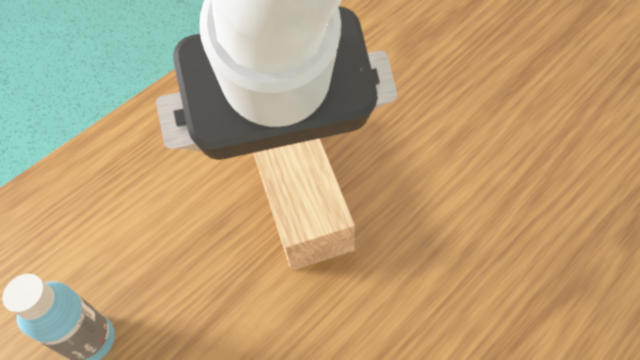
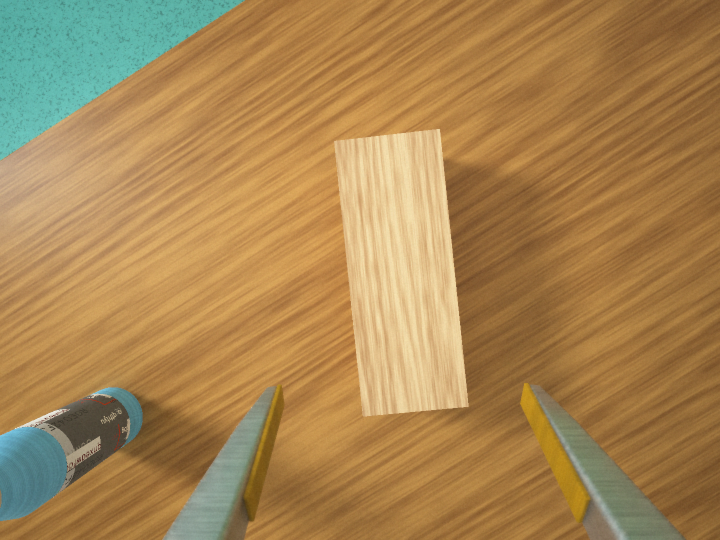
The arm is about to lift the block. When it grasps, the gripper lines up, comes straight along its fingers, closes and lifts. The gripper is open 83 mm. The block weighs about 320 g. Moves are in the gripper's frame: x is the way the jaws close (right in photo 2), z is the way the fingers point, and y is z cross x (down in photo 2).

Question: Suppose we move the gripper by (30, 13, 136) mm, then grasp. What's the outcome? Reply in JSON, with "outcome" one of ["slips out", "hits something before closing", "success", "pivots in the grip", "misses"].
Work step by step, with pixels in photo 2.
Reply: Open fingertips: (369, 265) and (491, 263)
Their height above the table: 17 mm
Way in: a finger hits the block at (369, 300).
Answer: {"outcome": "hits something before closing"}
